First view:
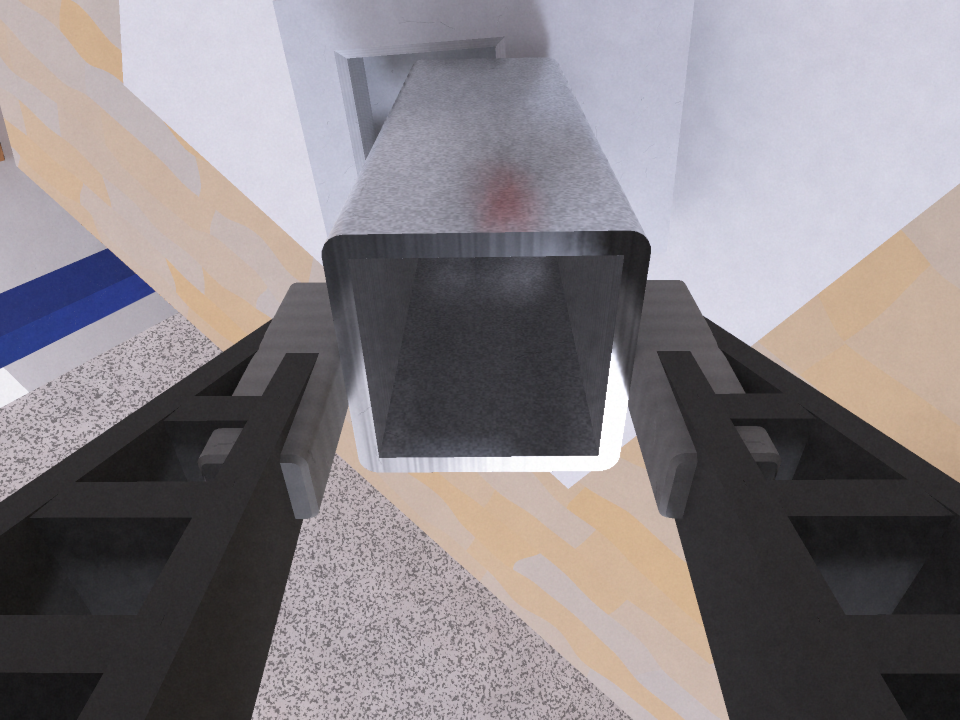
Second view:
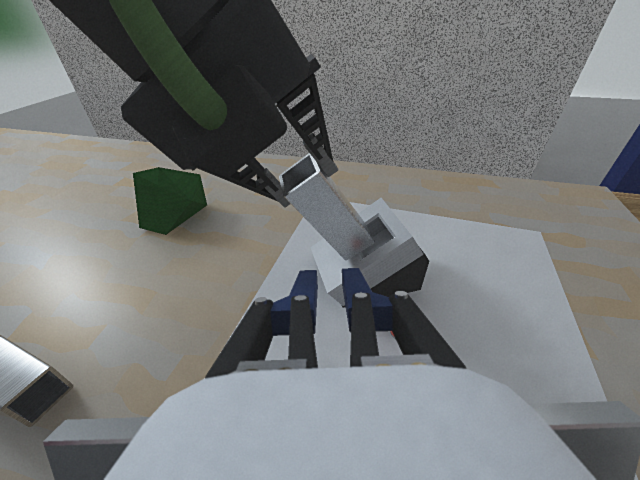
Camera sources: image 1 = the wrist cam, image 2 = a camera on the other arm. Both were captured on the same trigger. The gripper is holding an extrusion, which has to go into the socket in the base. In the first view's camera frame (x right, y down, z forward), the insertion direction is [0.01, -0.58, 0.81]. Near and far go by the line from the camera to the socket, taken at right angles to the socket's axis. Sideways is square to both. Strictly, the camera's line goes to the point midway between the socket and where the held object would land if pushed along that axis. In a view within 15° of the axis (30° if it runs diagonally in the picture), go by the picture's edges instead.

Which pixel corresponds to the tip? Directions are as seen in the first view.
(486, 135)
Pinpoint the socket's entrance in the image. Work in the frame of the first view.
(429, 131)
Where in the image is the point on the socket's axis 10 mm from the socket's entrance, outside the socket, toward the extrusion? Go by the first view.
(425, 145)
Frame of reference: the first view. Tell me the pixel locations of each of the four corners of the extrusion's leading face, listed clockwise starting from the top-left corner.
(410, 59), (560, 57), (552, 201), (421, 203)
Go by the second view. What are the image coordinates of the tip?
(354, 240)
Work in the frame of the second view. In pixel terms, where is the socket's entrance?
(369, 235)
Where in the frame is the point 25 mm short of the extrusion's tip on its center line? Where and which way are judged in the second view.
(340, 223)
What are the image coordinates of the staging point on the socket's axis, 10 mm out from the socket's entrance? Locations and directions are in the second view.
(364, 229)
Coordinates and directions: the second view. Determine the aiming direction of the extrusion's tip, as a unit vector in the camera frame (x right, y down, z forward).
[0.54, 0.55, 0.64]
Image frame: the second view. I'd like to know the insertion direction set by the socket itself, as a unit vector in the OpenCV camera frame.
[0.54, 0.55, 0.64]
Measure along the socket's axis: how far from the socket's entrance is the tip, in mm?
5.6 mm
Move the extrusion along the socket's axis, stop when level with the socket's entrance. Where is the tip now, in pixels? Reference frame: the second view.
(357, 243)
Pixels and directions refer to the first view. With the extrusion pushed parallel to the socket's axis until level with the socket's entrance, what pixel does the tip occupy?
(486, 128)
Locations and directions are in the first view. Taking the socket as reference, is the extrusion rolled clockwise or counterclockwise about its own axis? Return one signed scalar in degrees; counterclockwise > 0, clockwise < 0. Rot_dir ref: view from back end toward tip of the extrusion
-3
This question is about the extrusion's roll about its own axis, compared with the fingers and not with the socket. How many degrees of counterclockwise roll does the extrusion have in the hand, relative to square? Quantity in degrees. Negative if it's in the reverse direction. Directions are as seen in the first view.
0
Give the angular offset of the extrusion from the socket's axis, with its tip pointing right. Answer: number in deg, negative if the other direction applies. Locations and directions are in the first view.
0
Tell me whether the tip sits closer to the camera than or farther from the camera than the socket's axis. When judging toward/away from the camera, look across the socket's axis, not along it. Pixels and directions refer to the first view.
Closer
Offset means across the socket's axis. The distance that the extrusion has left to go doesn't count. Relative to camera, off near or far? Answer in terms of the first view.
Near
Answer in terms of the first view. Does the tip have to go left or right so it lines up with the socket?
Left
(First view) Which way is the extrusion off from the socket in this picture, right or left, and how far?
Right, 12.4 mm
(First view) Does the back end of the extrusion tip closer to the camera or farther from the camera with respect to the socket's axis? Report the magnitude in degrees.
0°
